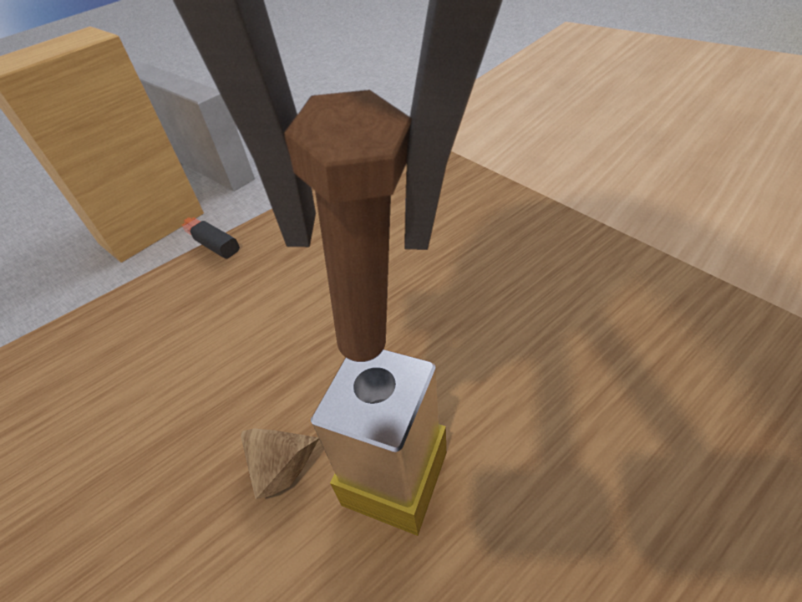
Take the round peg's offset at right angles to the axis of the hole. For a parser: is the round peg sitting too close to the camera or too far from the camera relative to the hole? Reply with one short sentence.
It is too close to the camera.

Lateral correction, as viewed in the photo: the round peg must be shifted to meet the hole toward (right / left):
Right

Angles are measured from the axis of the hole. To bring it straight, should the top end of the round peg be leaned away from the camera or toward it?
Lean it 11 degrees away from the camera.

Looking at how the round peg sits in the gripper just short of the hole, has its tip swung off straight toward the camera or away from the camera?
Its tip has swung 11° away from the camera.

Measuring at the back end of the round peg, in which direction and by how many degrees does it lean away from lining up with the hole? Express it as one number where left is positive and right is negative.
-5°
